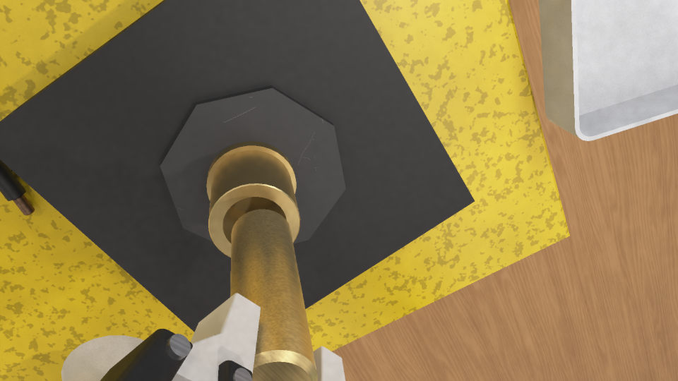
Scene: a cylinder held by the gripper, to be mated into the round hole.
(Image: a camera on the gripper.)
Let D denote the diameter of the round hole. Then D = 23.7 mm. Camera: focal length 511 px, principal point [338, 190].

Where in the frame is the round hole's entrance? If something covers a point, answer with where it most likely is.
[255, 225]

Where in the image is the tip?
[261, 232]

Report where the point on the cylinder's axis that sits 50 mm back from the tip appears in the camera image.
[269, 329]

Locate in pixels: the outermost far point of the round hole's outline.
[257, 251]

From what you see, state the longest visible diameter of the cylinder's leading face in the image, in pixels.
49 px

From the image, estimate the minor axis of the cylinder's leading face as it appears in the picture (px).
41 px

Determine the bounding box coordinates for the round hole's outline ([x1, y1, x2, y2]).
[222, 196, 286, 251]

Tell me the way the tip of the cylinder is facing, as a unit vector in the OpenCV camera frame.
[-0.18, -0.44, 0.88]

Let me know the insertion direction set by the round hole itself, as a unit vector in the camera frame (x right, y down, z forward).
[-0.18, -0.44, 0.88]

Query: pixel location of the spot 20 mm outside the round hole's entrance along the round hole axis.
[257, 254]

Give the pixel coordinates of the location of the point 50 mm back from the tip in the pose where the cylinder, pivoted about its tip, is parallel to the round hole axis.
[270, 328]

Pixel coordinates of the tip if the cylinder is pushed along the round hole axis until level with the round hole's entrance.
[259, 216]

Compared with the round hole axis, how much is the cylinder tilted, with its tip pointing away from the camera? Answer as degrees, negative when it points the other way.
0

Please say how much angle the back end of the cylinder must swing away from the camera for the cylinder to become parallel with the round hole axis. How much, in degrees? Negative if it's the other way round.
0

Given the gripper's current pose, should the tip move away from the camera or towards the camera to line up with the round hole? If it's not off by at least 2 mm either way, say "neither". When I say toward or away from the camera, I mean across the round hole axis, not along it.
away

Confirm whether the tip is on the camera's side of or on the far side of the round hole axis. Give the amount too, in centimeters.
camera's side, 0.33 cm

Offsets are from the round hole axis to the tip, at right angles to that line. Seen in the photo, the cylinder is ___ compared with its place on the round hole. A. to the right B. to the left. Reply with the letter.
A
